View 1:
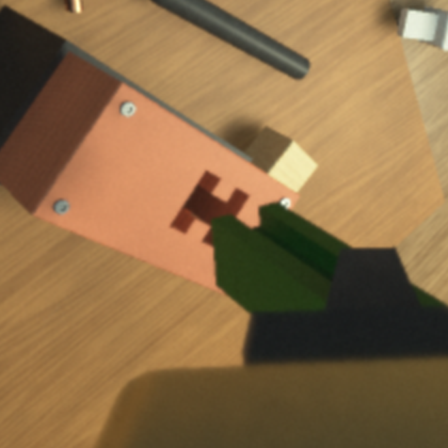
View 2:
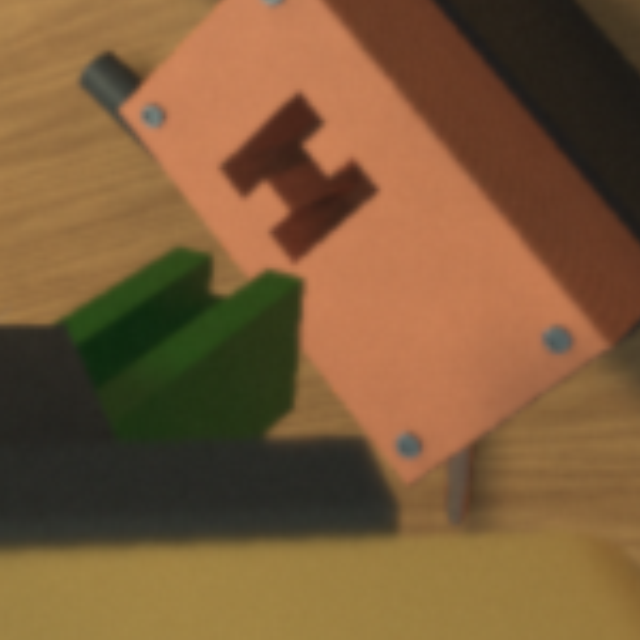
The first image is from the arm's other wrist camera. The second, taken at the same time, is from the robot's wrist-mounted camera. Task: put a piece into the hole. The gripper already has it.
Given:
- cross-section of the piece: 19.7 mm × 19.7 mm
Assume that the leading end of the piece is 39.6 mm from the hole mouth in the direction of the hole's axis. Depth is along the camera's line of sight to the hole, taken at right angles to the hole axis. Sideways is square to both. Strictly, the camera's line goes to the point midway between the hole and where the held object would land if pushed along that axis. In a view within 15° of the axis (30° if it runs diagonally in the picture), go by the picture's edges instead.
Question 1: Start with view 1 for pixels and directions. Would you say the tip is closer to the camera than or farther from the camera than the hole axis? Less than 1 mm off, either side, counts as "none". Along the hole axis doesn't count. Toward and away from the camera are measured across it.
closer
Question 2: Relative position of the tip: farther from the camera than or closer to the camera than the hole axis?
closer
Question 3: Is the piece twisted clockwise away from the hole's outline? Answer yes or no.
No
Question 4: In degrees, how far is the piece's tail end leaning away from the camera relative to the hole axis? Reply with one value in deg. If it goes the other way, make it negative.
-5
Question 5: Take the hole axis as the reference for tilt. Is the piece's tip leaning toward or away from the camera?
It's leaning away from the camera.
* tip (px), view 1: (244, 241)
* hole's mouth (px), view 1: (211, 210)
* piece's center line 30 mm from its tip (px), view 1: (306, 285)
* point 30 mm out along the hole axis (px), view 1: (263, 247)
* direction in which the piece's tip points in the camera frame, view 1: [-0.65, -0.29, 0.70]
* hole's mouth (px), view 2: (296, 178)
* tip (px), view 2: (238, 324)
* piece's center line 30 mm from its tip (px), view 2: (129, 406)
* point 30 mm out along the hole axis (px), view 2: (203, 218)
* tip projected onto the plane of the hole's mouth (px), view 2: (358, 257)
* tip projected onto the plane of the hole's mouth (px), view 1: (174, 190)
